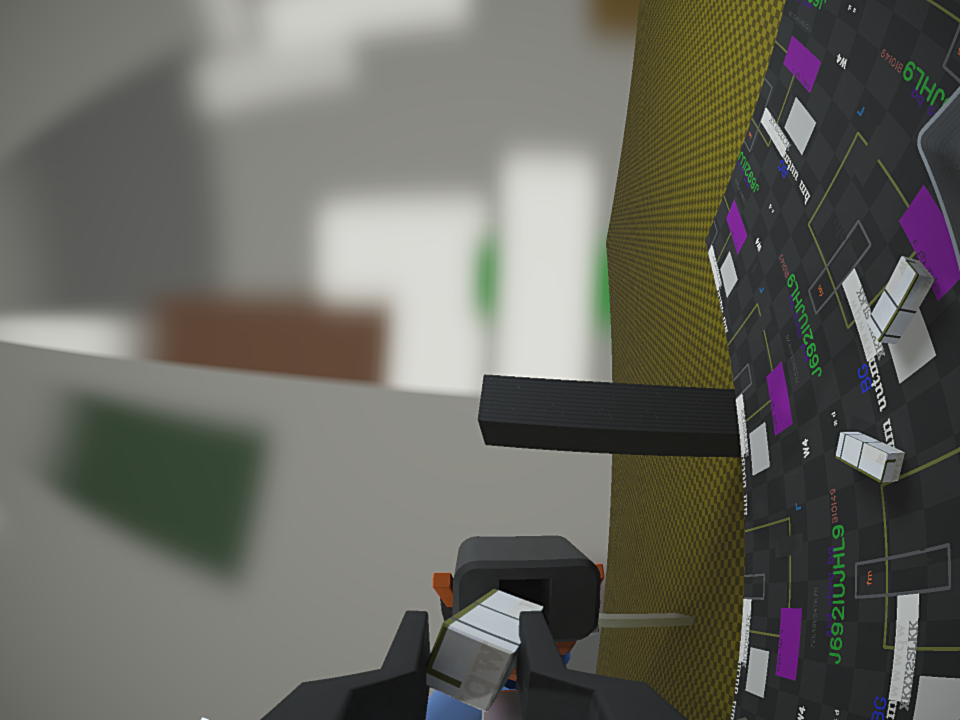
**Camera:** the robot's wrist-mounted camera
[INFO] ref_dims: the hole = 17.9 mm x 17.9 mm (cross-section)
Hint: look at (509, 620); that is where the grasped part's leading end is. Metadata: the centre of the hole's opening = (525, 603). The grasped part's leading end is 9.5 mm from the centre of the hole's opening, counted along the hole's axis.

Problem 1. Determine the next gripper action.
Swing the grasped part's tail end 13° to the right and 12° away from the viewer, pivoting on its tip. Roll it 19° anticlockwise, as seen from its tail end. Shift the grasped part 6 mm to the right and 1 mm toward the viewer. Then guide it straight in.
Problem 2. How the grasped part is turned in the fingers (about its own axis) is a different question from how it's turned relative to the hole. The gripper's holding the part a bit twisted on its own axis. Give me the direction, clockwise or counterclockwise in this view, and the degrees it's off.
Clockwise, 20°
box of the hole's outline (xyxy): [498, 578, 551, 626]
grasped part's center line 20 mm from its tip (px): (495, 636)
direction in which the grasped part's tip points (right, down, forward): [0.26, 0.35, 0.90]
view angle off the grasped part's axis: 18°
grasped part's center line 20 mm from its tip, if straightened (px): (515, 645)
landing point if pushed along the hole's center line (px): (507, 610)
